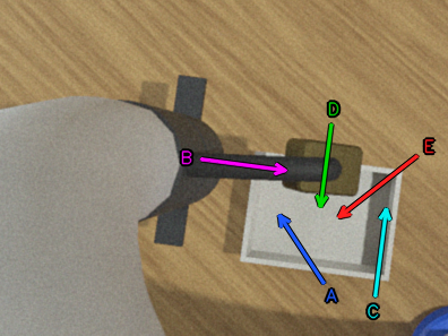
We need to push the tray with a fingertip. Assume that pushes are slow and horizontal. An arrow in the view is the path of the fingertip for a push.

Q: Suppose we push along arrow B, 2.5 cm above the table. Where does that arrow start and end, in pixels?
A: From [201, 159] to [284, 170]

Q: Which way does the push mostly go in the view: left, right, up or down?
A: right

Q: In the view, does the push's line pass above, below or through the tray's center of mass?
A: Above it

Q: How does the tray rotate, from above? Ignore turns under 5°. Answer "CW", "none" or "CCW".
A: CW
